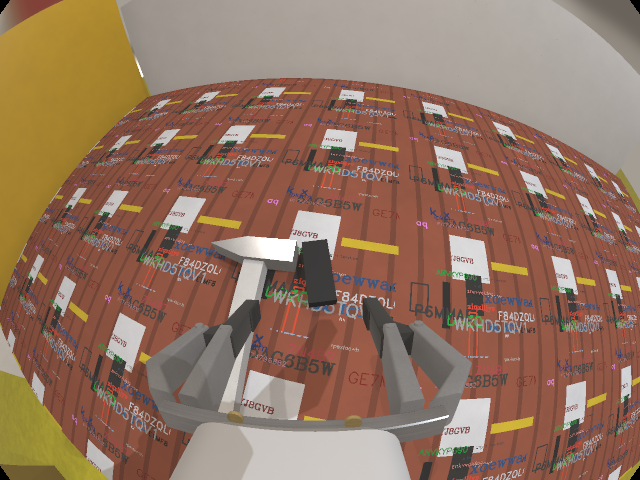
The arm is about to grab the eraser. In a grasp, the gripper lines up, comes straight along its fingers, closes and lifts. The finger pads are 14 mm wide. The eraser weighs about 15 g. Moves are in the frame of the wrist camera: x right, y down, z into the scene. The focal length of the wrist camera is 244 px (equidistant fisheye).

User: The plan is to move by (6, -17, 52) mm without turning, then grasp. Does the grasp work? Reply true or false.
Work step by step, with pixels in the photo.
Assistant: Open fingertips: (279, 274) and (359, 272)
Their height above the table: 11 mm
Way in: clear.
The fingers overlap it by 9 mm from their tips.
Width at the pads: 25 mm
Once gripped, the pads press on it about 10° from head-on.
Weight: about 15 g
Center of mass: (318, 272)
The pads can hold that.
Answer: true

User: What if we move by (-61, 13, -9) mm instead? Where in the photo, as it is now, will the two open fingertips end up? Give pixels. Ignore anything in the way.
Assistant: (180, 322) and (270, 328)

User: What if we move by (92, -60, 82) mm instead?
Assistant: (369, 227) and (432, 226)

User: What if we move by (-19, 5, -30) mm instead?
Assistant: (219, 327) and (337, 330)
